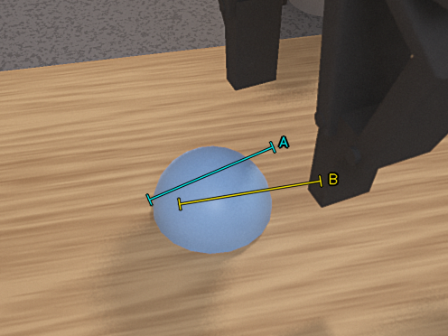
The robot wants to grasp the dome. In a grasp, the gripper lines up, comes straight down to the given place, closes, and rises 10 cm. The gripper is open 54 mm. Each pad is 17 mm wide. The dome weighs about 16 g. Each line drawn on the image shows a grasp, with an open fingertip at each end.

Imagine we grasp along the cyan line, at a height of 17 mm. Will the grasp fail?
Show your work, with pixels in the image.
Open fingertips: (149, 199) and (272, 147)
Way in: clear.
The fingers overlap it by 7 mm from their tips.
They meet a corner or a slope.
That's too steep for friction to hold.
Answer: Yes
